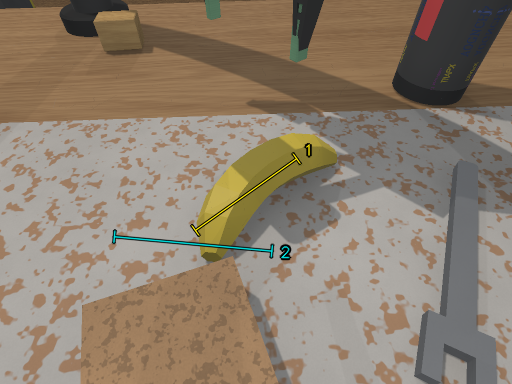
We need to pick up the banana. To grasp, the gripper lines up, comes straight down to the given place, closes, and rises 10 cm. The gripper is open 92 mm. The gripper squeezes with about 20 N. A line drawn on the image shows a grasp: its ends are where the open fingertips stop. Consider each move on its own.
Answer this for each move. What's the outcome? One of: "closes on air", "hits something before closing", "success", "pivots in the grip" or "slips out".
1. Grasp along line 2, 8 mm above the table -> slips out
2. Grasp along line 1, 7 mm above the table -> hits something before closing
